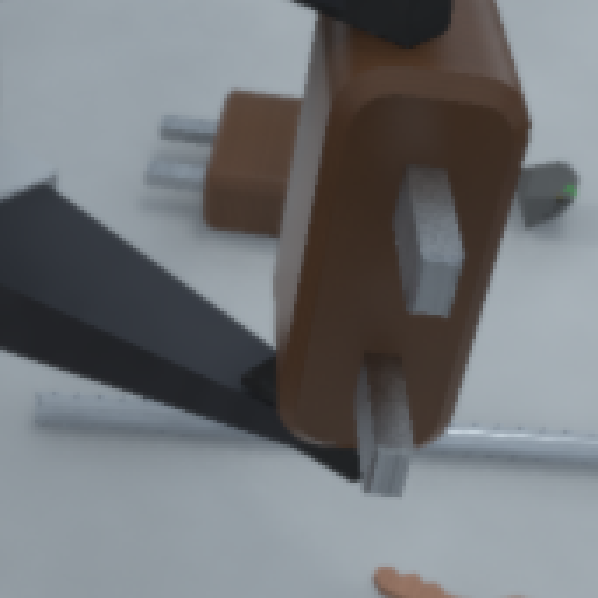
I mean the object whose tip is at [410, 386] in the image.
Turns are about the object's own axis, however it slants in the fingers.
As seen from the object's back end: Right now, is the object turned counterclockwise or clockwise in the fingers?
counterclockwise

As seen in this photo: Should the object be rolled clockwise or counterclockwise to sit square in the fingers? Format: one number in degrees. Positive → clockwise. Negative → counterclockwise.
-5

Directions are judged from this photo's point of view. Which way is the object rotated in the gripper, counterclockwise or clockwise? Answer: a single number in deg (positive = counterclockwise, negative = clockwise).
-5

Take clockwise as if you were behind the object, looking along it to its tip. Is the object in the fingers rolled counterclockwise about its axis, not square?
yes
